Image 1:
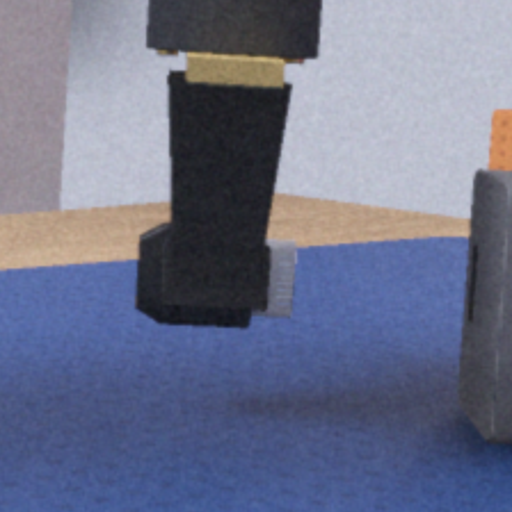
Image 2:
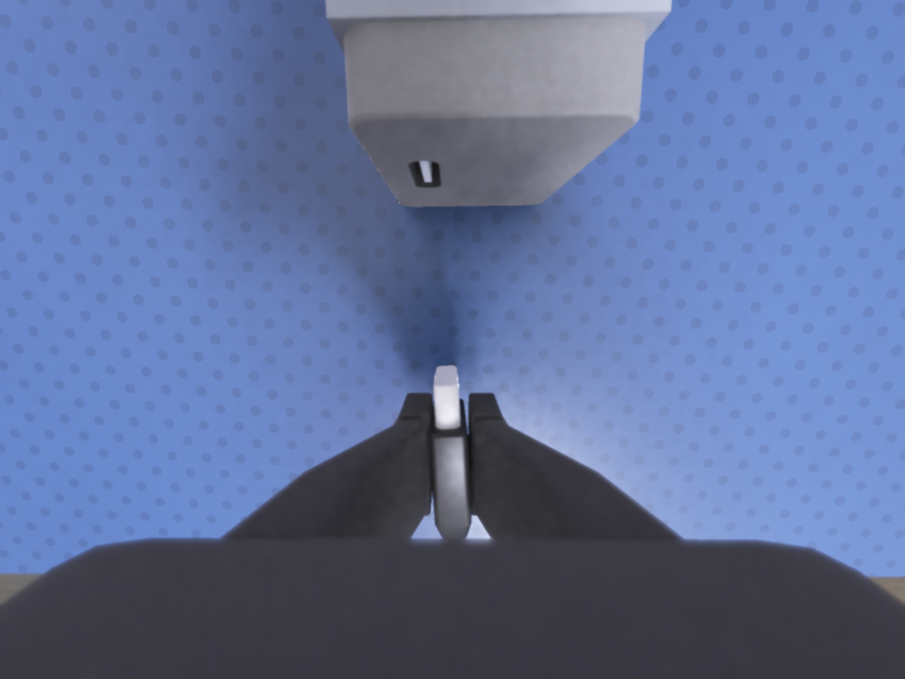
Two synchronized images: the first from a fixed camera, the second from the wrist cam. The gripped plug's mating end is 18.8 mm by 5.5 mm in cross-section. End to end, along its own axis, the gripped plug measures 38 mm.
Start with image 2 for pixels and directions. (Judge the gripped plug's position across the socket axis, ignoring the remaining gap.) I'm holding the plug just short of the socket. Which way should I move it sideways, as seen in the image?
Left.
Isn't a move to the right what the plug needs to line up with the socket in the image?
No
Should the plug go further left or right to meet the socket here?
left
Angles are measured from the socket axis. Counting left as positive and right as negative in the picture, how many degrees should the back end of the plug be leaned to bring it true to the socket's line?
2°
